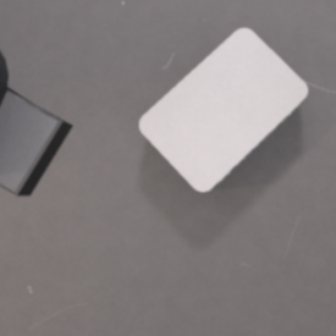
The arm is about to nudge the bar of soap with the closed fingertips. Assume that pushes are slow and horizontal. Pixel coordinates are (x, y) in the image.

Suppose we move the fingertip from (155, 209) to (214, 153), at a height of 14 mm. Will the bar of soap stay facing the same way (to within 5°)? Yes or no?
No
